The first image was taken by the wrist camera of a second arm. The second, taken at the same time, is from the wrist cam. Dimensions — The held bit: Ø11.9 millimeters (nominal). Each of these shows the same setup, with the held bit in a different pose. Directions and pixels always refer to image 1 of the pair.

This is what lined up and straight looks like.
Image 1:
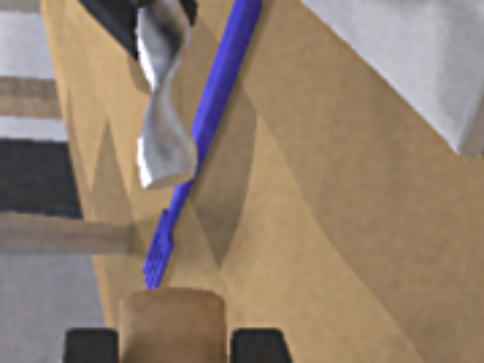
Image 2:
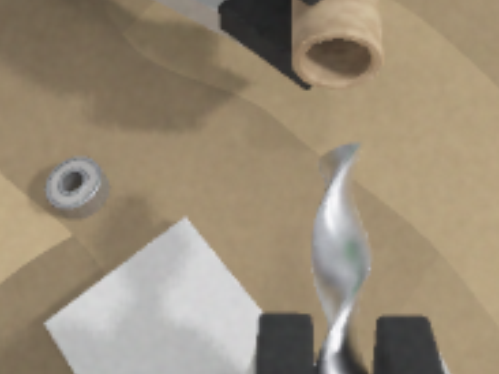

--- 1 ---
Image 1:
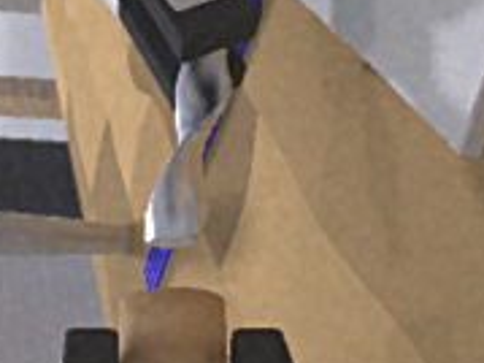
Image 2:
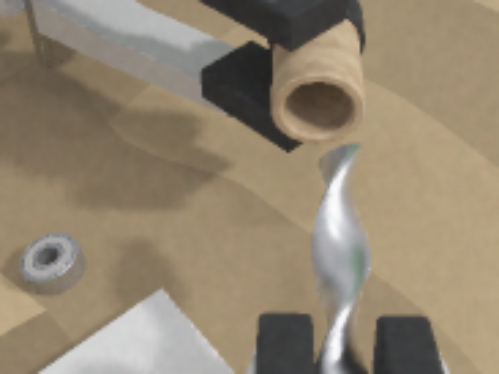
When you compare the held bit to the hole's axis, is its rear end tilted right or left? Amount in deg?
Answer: 13° right
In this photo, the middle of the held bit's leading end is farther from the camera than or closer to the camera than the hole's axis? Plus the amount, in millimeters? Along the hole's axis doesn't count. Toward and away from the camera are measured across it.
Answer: 4 mm farther
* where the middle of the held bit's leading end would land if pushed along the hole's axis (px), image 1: (172, 307)
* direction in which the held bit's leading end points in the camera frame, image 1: [-0.22, 0.95, -0.22]

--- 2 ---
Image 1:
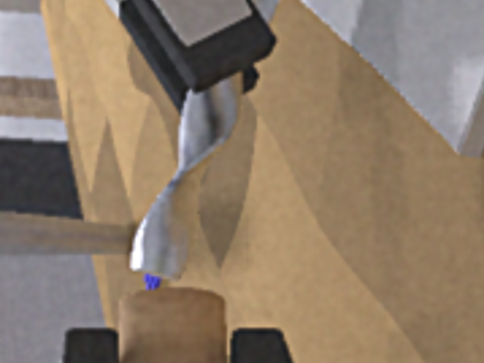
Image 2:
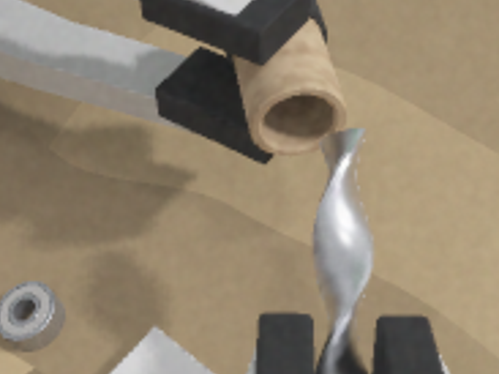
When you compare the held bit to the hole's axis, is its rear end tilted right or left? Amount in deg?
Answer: 20° right
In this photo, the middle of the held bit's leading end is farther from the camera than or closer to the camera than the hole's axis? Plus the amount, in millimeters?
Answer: 7 mm farther
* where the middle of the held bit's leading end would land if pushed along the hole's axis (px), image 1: (155, 310)
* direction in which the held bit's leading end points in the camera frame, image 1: [-0.34, 0.94, -0.02]
